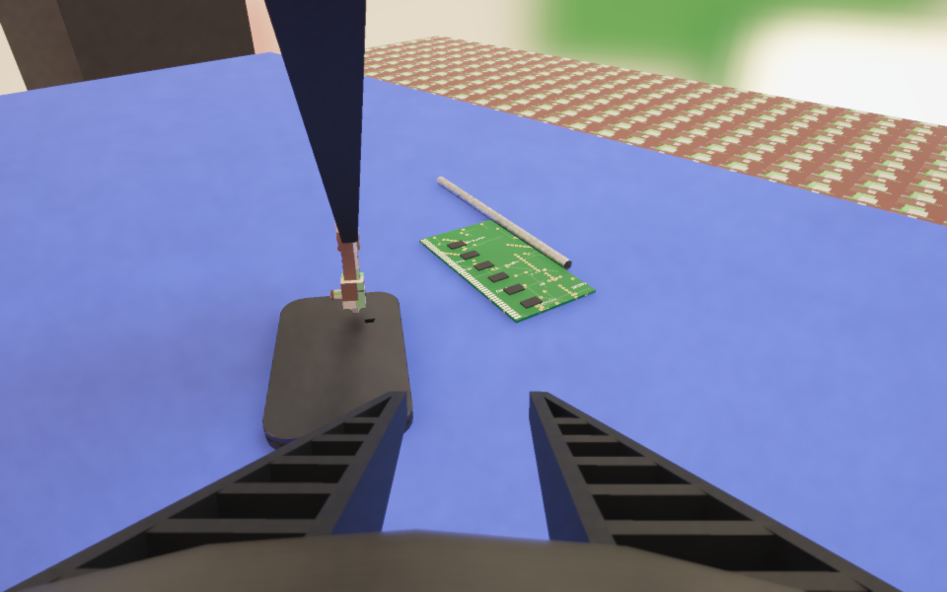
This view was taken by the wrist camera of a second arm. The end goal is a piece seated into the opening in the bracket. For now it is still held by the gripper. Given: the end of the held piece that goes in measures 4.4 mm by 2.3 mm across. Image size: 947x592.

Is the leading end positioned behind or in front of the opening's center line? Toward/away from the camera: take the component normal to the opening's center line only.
Behind
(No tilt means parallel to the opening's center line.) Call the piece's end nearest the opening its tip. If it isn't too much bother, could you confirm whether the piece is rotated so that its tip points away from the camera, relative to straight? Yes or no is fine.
No
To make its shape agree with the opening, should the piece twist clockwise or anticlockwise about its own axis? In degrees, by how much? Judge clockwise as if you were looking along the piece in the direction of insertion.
Can't tell exactly from this view: probably between 11.0 degrees clockwise and 32.0 degrees anticlockwise. I'd look again from closer, or from another side.
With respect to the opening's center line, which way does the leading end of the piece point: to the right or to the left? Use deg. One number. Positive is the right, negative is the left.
-0.9
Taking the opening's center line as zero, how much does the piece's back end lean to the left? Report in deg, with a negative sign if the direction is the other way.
-0.9
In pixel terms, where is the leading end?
x=355, y=311
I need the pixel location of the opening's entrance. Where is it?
x=369, y=320
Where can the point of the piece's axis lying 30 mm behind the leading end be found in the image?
x=349, y=253
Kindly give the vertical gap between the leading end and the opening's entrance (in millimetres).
1.7 mm
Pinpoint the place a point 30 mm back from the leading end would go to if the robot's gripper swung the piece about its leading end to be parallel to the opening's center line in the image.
x=348, y=254
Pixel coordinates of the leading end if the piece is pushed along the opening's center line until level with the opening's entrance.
x=356, y=314
